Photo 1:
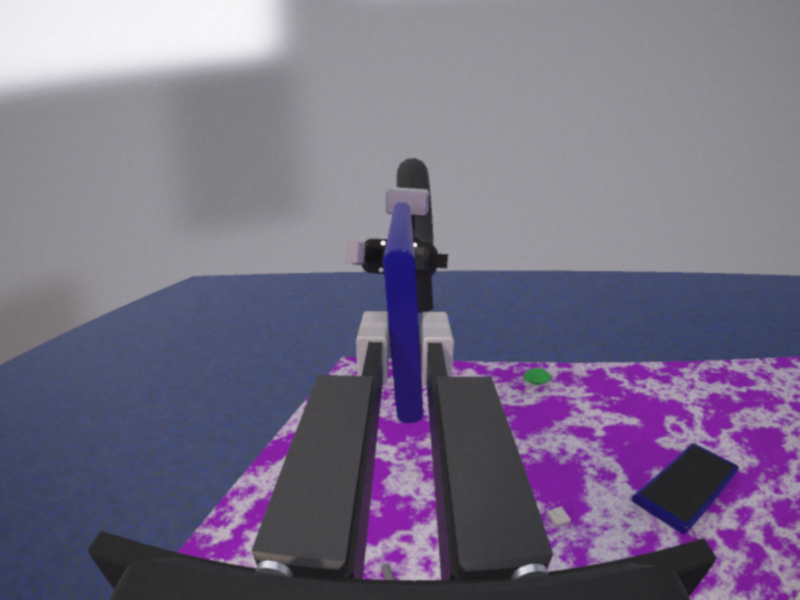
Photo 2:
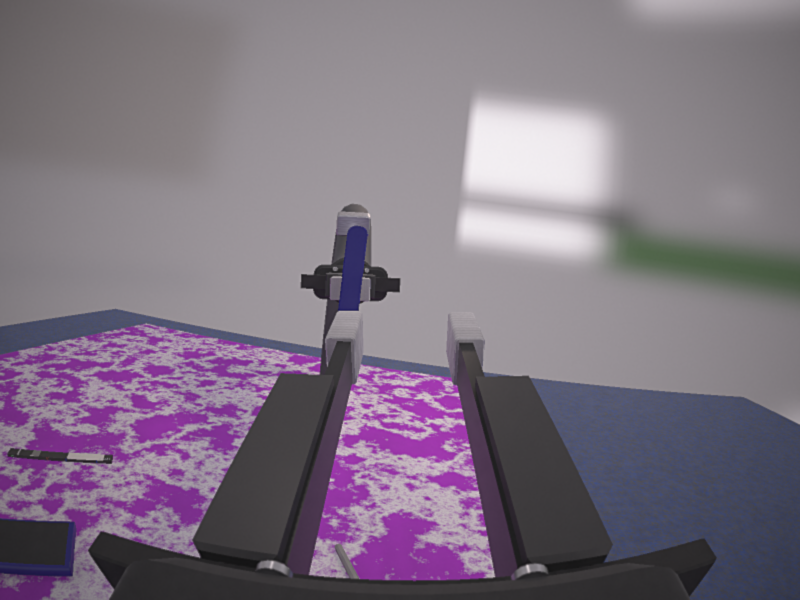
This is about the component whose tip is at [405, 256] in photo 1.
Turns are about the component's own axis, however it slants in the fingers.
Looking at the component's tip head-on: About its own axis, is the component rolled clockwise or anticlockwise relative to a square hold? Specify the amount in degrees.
4° clockwise
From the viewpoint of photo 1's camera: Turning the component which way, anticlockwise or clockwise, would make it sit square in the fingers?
clockwise
